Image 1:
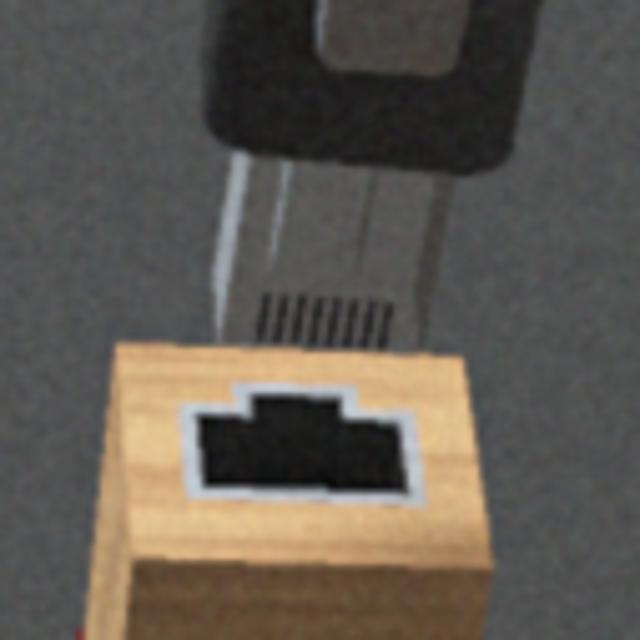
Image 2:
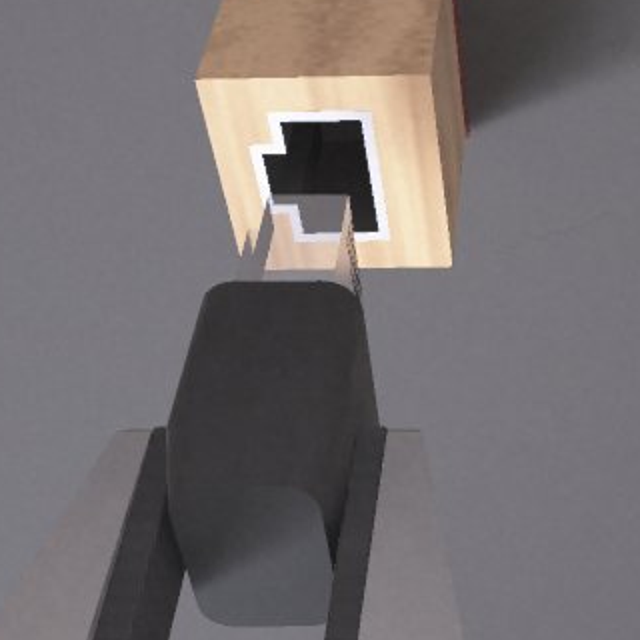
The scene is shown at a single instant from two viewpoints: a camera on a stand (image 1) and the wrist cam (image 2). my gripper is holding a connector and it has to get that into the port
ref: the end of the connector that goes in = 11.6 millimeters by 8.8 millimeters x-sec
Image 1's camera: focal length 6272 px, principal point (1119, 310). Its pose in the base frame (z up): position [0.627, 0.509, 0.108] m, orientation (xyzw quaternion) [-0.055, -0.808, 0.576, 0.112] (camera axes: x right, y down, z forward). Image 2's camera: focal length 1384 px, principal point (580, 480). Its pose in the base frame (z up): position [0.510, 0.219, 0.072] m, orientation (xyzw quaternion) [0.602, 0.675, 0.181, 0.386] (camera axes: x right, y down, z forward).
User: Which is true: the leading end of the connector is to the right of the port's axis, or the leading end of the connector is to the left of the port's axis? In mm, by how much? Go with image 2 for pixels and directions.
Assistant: Right, 0.1 mm
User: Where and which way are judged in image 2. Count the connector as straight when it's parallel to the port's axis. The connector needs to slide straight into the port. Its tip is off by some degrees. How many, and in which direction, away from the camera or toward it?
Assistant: 2 degrees, away from the camera.
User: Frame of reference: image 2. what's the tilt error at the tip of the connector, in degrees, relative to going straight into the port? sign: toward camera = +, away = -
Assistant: -2°
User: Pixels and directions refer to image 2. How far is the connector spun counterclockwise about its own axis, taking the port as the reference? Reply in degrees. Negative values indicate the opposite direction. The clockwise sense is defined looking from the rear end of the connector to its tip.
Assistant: -1
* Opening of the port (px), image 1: (301, 454)
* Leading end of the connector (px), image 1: (316, 317)
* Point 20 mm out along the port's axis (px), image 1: (338, 177)
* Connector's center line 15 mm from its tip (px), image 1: (354, 107)
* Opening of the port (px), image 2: (331, 178)
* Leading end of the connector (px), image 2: (318, 250)
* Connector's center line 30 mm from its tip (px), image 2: (267, 505)
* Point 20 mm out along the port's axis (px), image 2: (301, 326)
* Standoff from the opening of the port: 10.1 mm
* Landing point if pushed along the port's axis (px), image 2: (332, 180)
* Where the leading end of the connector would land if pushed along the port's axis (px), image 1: (298, 454)
